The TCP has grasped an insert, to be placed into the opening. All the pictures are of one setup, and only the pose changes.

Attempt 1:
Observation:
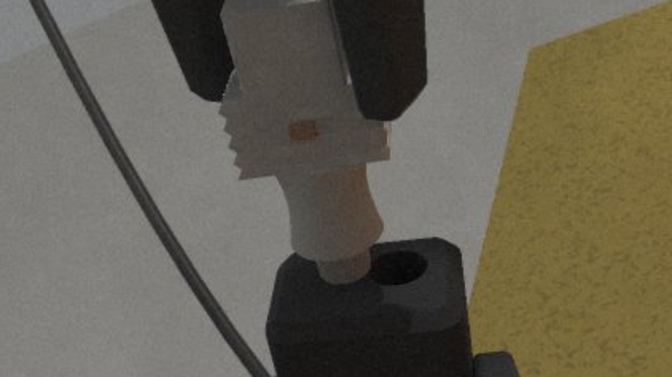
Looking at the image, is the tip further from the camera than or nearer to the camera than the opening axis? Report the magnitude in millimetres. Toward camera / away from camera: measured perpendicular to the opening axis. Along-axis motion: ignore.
Further, 2 mm
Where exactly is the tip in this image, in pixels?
(345, 268)
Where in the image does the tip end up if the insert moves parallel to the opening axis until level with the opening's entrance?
(345, 270)
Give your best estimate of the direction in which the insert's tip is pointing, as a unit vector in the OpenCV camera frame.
[0.16, 0.75, 0.65]
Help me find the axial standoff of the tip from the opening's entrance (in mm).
0 mm

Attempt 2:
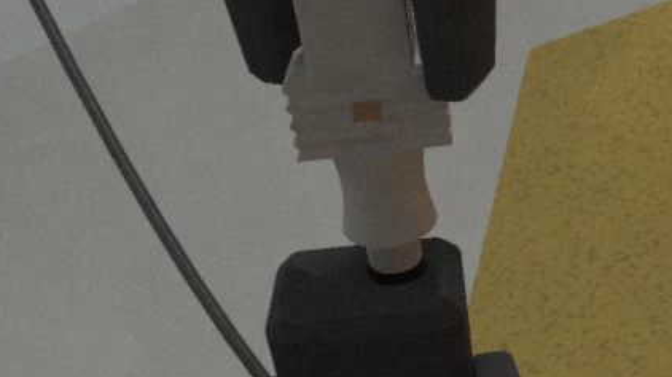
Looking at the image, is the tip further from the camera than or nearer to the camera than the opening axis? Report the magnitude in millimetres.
0 mm
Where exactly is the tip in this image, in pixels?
(395, 258)
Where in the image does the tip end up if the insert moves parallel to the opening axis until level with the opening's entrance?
(397, 267)
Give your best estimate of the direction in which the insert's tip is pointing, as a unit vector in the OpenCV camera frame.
[0.14, 0.77, 0.63]
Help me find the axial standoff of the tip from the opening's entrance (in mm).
2 mm

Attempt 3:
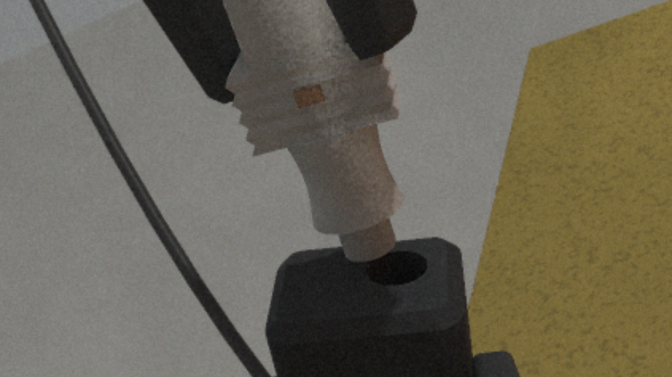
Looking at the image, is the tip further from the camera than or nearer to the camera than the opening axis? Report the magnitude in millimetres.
Further, 2 mm
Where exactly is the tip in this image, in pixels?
(371, 248)
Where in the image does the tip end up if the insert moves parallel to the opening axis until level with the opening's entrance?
(373, 263)
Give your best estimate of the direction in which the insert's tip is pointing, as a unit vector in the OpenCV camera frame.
[0.28, 0.80, 0.54]
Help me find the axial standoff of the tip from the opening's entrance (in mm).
3 mm

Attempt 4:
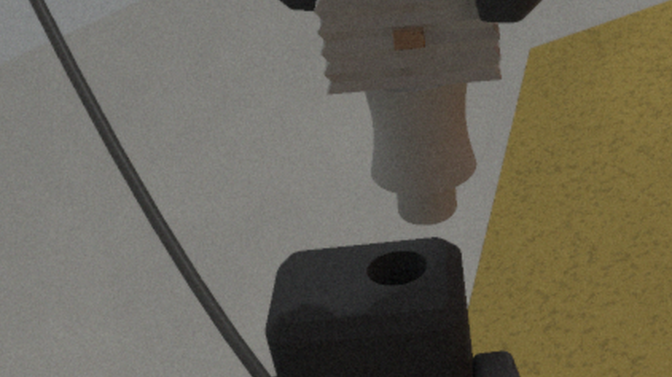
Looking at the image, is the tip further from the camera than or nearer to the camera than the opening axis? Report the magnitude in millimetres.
Nearer, 8 mm
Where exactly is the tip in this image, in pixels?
(427, 209)
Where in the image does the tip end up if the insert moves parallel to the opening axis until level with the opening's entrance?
(438, 290)
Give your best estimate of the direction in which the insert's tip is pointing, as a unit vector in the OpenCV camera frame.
[0.10, 0.76, 0.64]
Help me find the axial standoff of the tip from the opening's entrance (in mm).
15 mm

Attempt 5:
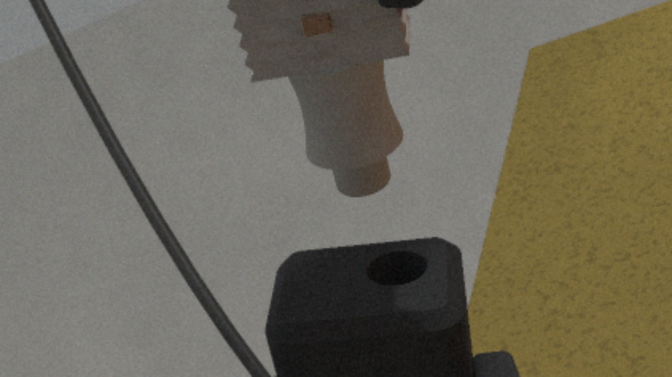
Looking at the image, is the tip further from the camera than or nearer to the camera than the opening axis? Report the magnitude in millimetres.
Further, 4 mm
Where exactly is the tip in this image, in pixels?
(364, 182)
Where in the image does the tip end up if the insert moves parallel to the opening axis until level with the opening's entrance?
(377, 258)
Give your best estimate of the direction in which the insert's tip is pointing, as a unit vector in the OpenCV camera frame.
[0.19, 0.73, 0.66]
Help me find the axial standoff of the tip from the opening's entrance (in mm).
14 mm
